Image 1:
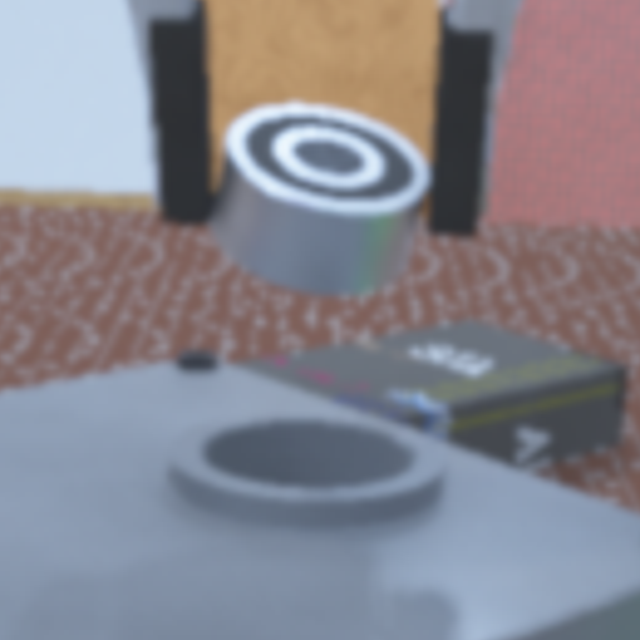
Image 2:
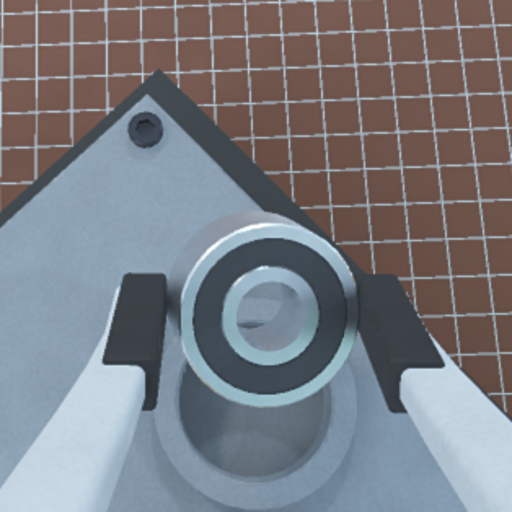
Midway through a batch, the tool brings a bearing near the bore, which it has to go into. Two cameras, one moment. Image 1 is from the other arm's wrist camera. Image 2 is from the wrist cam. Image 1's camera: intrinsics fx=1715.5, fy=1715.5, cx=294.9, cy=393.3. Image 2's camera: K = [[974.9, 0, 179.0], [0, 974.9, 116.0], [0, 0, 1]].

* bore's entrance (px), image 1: x=308, y=451
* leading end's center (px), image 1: x=310, y=239
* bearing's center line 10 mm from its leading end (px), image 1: x=324, y=174
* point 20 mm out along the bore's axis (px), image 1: x=313, y=301
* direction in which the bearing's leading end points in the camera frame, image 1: [-0.19, 0.79, 0.58]
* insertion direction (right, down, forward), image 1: [-0.03, 0.96, 0.29]
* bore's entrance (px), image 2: x=254, y=400
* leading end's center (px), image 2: x=251, y=296
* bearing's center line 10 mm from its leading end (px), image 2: x=266, y=311
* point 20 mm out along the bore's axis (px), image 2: x=260, y=401
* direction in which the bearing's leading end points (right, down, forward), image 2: [-0.15, -0.05, 0.99]
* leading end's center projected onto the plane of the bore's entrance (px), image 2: x=245, y=309
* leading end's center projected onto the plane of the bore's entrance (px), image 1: x=304, y=414

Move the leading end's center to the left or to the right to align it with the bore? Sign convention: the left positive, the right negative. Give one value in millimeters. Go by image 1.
-0.7

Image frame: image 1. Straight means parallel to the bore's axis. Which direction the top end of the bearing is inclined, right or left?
It is inclined to the right.

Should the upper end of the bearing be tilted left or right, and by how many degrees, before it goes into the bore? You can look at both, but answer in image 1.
Left, 9 degrees

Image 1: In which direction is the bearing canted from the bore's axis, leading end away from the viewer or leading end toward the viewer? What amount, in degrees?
19 degrees away

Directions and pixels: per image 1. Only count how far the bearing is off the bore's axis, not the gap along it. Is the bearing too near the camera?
No

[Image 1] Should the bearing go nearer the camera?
Yes
